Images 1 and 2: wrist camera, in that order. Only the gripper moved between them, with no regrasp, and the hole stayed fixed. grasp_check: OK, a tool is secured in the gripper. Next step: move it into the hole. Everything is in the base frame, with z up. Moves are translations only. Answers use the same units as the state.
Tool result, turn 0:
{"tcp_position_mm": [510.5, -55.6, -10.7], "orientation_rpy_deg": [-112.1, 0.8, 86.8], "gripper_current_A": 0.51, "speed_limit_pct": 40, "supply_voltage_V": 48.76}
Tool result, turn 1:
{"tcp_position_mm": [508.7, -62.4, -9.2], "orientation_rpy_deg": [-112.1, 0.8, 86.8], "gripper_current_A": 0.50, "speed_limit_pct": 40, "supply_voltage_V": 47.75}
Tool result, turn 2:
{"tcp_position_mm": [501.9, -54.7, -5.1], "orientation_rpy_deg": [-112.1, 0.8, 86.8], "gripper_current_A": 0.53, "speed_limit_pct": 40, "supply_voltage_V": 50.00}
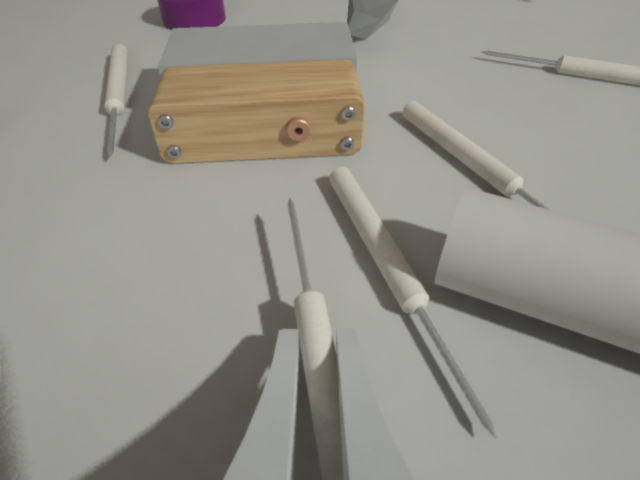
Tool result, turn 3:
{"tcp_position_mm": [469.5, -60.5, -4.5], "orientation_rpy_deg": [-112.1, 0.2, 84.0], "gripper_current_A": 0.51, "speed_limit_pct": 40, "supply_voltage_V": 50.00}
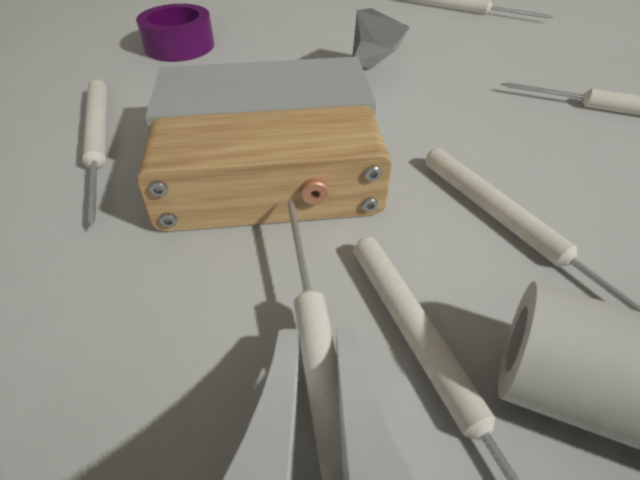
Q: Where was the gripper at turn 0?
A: [510.5, -55.6, -10.7]
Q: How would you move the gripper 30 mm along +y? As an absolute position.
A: [469.5, -30.5, -4.5]
